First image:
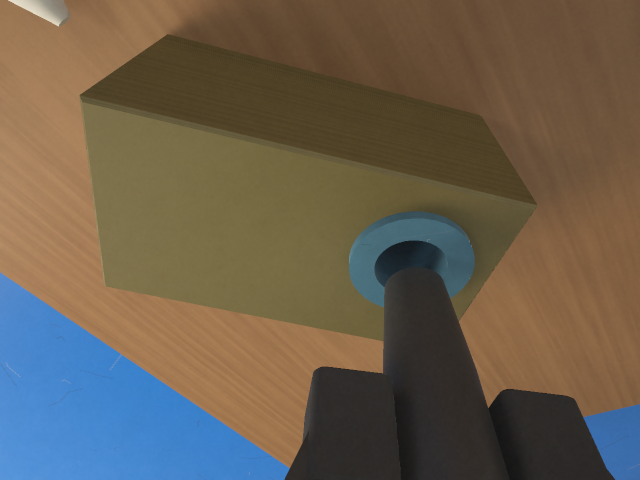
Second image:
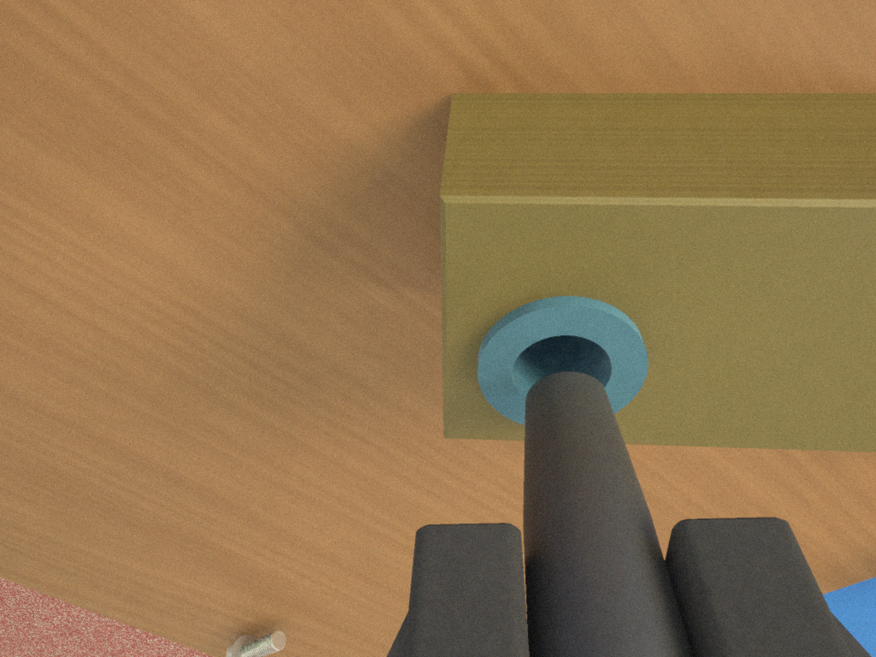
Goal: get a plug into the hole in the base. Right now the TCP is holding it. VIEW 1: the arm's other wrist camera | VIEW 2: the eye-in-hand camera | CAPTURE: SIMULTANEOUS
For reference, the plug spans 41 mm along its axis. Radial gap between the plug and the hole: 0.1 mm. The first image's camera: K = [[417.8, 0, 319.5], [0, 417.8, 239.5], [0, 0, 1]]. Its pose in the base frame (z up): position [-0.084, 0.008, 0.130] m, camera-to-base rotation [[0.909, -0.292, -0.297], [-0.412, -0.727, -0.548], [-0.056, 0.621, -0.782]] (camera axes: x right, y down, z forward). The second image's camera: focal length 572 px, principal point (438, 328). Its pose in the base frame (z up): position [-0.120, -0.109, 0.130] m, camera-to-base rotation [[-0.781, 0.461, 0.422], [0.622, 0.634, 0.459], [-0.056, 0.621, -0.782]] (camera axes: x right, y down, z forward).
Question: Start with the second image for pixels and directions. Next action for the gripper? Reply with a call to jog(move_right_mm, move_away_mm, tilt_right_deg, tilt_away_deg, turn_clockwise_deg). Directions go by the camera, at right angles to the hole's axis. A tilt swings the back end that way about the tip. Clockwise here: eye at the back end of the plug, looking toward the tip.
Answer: jog(0.0, 0.0, 0, 0, 0)
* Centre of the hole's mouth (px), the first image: (410, 268)
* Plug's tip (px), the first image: (414, 288)
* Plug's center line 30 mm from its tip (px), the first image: (439, 439)
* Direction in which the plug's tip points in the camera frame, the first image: [0.06, -0.62, 0.78]
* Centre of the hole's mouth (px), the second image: (561, 373)
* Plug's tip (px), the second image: (565, 401)
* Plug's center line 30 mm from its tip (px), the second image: (599, 606)
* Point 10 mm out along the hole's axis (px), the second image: (569, 421)
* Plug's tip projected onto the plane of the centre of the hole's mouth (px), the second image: (561, 373)
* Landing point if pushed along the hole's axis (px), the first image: (410, 268)
